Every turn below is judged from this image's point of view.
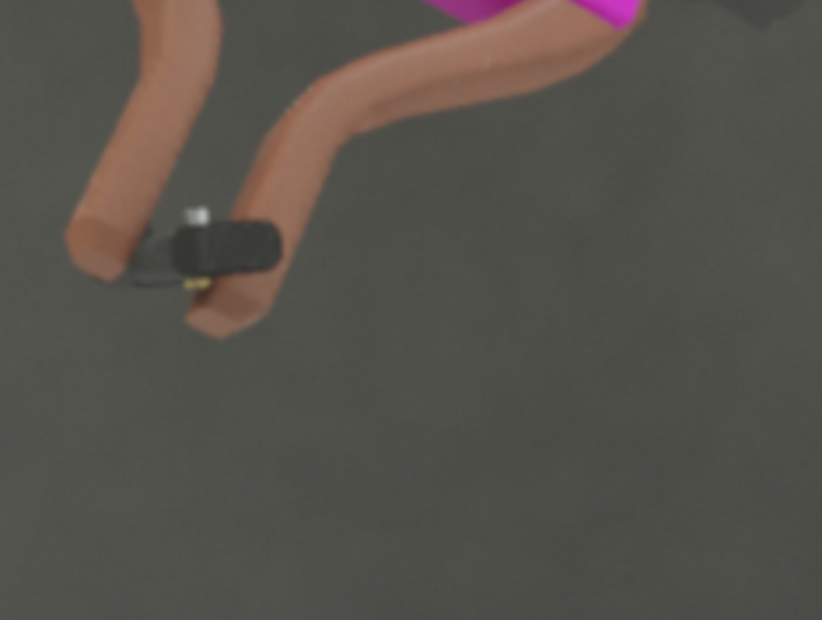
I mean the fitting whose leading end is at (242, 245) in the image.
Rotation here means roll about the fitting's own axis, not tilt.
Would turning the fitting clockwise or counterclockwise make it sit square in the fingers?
clockwise
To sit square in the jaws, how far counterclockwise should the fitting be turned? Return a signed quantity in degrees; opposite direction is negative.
-32
